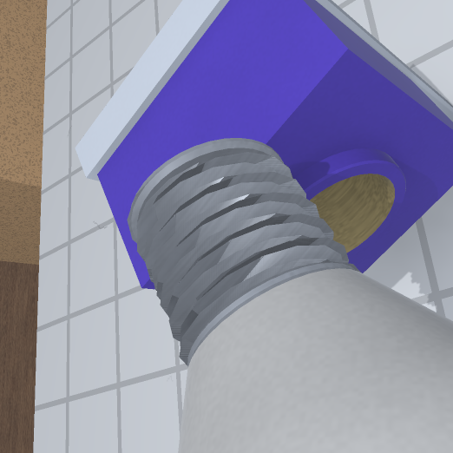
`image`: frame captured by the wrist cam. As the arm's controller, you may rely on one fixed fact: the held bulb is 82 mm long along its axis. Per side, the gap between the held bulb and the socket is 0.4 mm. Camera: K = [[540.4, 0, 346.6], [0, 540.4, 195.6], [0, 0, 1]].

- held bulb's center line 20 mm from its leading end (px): (265, 298)
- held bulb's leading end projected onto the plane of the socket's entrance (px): (210, 196)
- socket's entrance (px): (340, 222)
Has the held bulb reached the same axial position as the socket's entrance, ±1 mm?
yes
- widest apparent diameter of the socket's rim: 131 px
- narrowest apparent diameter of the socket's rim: 65 px
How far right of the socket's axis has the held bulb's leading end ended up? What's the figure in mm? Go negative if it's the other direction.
-16.9
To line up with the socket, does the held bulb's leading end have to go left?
no
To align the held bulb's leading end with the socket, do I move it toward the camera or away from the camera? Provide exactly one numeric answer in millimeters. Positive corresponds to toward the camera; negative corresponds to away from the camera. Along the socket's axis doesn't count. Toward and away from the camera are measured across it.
-28.6
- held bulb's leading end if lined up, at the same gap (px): (340, 223)
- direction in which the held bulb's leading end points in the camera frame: [-0.50, -0.69, 0.52]
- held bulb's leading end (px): (211, 197)
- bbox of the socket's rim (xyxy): [281, 173, 394, 266]
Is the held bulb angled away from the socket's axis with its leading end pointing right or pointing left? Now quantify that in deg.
0°
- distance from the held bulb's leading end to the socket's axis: 33.2 mm
